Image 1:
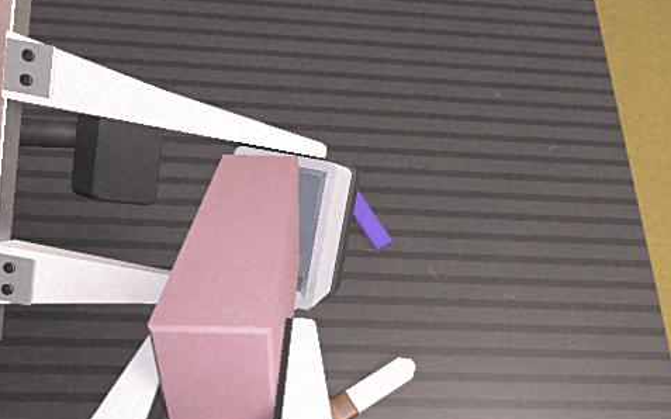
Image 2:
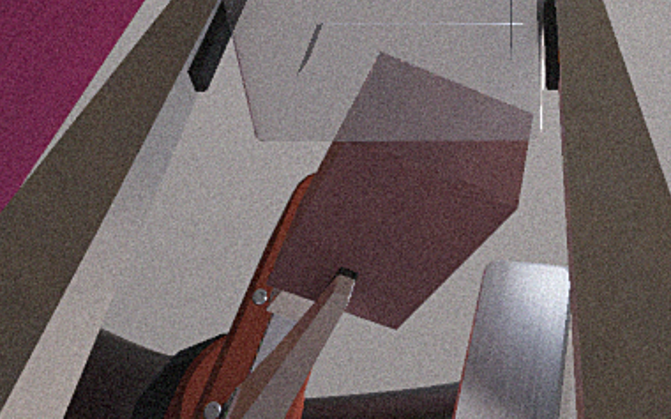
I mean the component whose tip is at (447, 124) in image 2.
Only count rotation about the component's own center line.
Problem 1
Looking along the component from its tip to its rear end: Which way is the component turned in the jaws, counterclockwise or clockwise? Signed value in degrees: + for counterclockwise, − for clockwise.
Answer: 0
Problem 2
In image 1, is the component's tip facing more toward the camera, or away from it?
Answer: Away
